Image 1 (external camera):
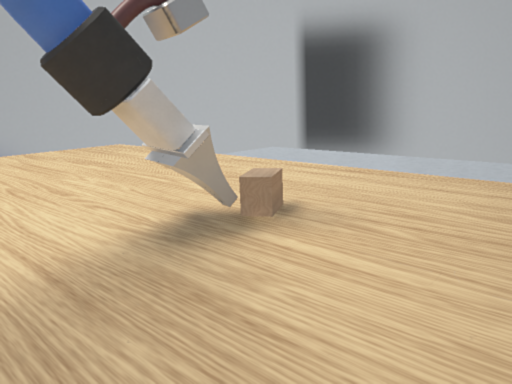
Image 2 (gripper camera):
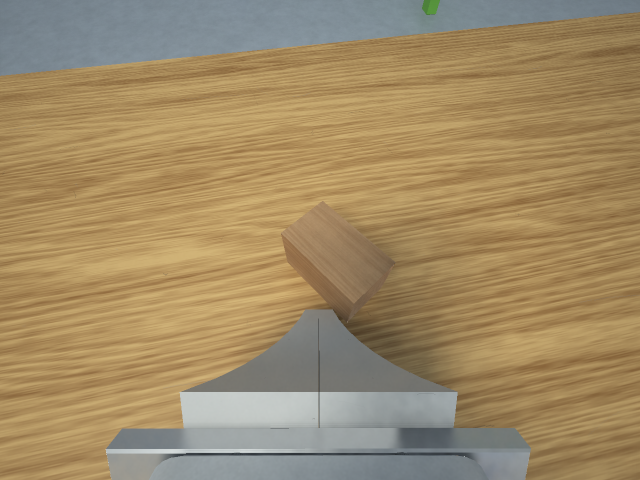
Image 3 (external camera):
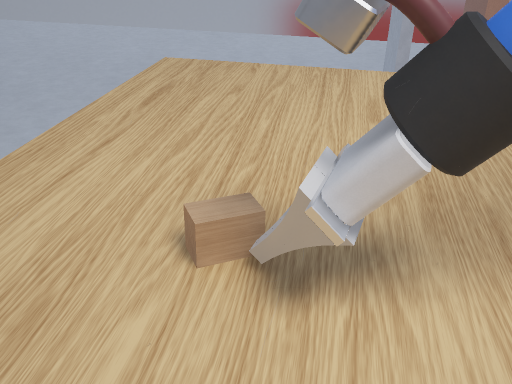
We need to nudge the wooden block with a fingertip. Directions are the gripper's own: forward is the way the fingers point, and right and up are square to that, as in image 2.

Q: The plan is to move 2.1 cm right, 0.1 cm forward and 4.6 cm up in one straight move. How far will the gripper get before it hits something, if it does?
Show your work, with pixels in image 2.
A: Path of the gripper's tip: [318, 319] to [365, 226]
Height above the table: 1.0 cm to 3.9 cm
After 0.6 cm, a finger hits the wooden block at [337, 299].
Answer: About 0.6 cm

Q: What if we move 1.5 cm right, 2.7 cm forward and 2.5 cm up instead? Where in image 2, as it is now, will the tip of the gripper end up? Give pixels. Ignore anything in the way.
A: [345, 255]

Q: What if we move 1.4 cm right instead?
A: [348, 319]
